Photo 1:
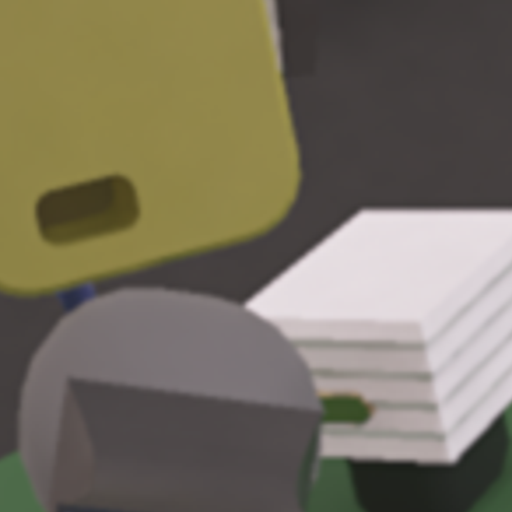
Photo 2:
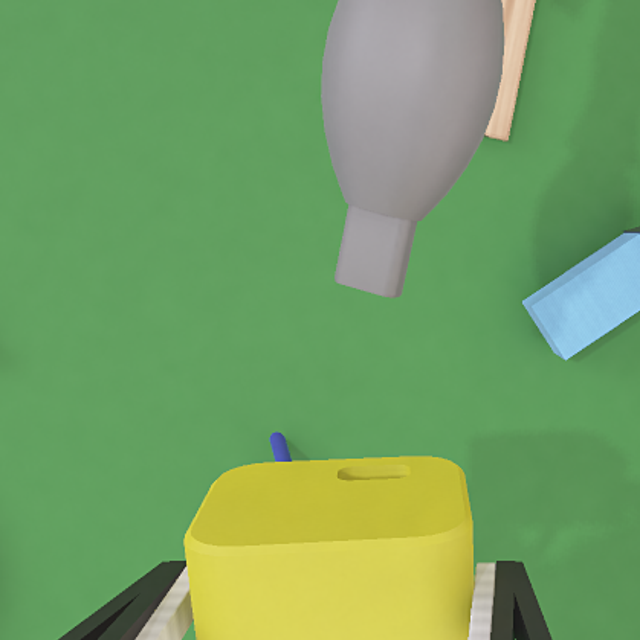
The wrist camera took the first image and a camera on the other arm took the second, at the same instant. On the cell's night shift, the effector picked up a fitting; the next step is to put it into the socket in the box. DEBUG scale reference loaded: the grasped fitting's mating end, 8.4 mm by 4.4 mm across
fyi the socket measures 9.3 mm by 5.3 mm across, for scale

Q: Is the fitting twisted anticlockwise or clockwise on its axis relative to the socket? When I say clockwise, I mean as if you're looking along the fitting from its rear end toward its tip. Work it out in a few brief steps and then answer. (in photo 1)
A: Across its tip, its midline runs from [116, 313] to [214, 327]
Matched to the socket, that would run from [117, 330] to [214, 310]
So it's rolled about 21° clockwise
So: clockwise
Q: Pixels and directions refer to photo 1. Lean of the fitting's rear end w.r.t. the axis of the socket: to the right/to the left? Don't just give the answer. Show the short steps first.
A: Tip at [165, 320]
30 mm back along its center line: [173, 439]
If it were straight, that would be at [279, 405]
The difference has a component of 103.5 px to the left
At about 14.09 px/mm, that's 103.5 / 14.09 = 7.3 mm
Its rear end leans asin(7.3 / 30) = 14° that way, so its tip points to the right
So: left
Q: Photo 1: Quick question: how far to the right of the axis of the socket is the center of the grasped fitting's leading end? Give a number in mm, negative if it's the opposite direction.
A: +0.7
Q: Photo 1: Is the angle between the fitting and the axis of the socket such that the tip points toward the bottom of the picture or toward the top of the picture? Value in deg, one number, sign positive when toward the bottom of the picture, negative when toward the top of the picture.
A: -3
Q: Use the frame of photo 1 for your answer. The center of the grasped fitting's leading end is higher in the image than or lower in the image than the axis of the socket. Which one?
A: lower
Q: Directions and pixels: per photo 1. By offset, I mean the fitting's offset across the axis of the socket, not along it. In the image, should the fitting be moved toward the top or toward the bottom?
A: Top
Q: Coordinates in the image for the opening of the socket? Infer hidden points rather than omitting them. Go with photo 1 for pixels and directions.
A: [88, 210]
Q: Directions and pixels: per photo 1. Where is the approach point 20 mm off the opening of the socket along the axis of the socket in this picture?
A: [145, 249]
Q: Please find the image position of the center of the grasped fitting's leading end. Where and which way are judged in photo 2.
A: [367, 289]
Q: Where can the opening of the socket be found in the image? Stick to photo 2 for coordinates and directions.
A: [374, 472]
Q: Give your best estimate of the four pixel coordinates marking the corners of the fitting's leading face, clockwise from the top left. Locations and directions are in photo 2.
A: [331, 281], [345, 279], [402, 296], [390, 298]
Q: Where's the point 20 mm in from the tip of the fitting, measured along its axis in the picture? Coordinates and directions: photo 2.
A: [400, 127]
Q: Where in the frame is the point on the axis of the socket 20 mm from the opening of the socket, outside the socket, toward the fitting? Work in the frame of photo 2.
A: [365, 317]
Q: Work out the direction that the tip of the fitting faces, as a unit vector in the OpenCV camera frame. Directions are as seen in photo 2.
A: [-0.24, 0.93, 0.26]
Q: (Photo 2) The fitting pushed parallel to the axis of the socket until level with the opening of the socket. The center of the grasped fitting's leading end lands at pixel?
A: [377, 458]
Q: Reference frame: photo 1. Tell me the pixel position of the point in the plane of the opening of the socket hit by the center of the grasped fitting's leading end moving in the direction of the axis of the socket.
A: [99, 270]
